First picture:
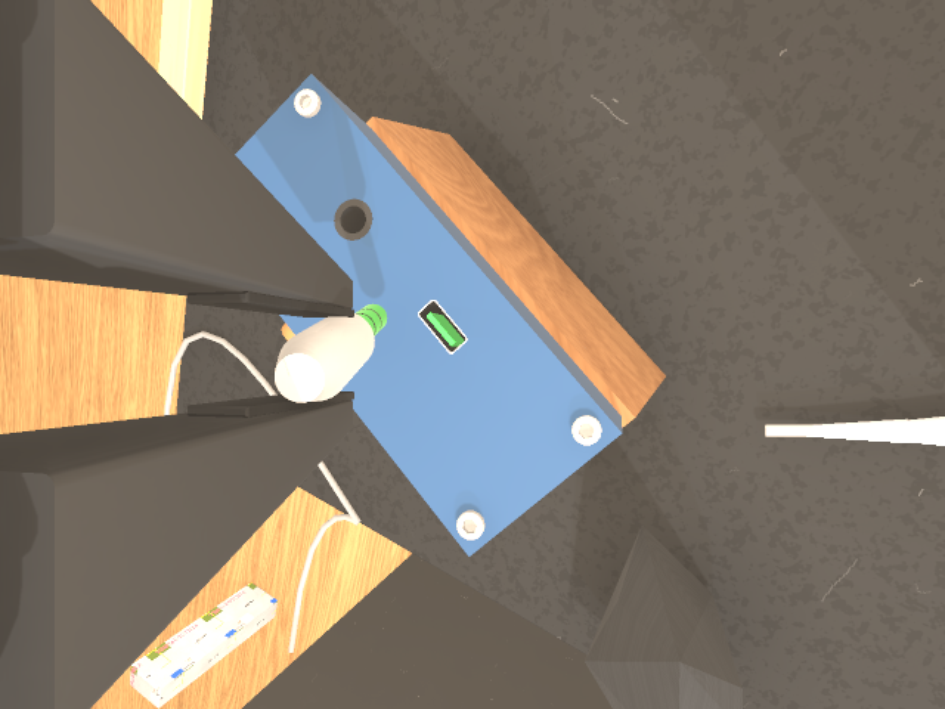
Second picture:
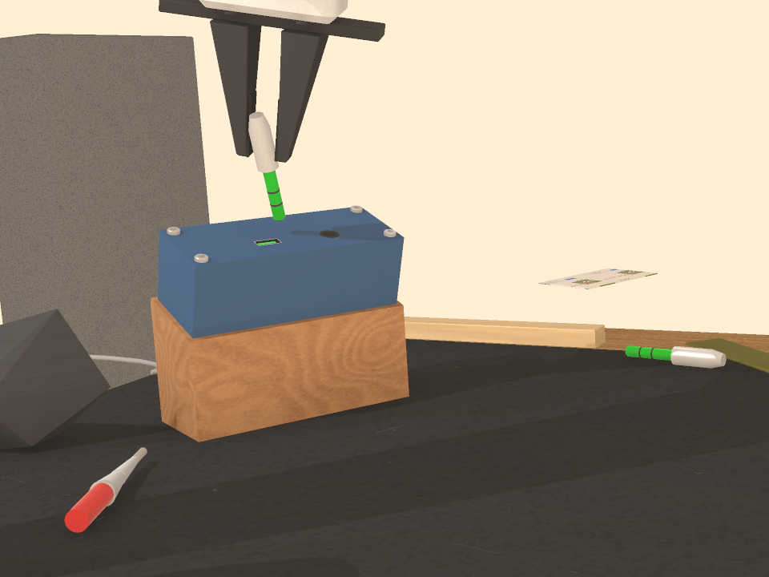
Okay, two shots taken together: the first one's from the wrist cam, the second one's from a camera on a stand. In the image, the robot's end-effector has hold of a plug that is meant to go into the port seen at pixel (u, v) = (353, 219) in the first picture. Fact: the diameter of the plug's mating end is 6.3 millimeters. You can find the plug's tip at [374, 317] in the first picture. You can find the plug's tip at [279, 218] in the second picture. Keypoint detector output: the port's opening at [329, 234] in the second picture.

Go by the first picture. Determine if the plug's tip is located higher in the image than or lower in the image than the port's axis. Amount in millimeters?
20.3 mm lower
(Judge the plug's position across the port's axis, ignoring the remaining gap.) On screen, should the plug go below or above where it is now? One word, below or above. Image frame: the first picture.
above
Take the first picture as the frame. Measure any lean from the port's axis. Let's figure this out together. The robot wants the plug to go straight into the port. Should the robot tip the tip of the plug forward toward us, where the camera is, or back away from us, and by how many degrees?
Forward toward us, 16 degrees.
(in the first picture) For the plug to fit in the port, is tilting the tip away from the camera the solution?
No
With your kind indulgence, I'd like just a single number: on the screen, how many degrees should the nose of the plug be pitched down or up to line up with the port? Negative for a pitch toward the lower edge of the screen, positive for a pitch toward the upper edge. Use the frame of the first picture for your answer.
-7°
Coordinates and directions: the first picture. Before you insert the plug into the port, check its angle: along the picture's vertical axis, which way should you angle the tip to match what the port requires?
Down
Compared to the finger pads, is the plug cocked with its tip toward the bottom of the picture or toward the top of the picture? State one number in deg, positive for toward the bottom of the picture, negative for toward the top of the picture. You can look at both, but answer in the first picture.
-12
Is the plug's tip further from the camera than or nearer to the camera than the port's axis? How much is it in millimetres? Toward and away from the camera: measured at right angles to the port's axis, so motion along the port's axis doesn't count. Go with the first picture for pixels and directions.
16.5 mm nearer
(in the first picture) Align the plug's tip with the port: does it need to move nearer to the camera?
No
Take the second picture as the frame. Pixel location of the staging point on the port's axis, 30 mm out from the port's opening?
[334, 179]
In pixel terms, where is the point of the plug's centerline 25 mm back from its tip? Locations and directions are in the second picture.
[270, 176]
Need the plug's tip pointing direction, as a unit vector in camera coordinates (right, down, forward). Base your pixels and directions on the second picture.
[0.14, 0.81, 0.57]
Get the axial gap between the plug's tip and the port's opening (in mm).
7.7
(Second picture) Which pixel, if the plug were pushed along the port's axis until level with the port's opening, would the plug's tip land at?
[278, 232]
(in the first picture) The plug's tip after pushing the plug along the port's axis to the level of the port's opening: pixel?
[386, 318]
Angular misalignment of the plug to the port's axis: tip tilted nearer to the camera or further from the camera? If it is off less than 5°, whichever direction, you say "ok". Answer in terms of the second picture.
Further
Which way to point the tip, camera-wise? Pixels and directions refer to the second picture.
Toward the camera.
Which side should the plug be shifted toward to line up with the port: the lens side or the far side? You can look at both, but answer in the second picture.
the far side
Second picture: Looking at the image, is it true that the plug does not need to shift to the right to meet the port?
No
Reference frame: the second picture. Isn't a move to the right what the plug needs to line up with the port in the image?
Yes
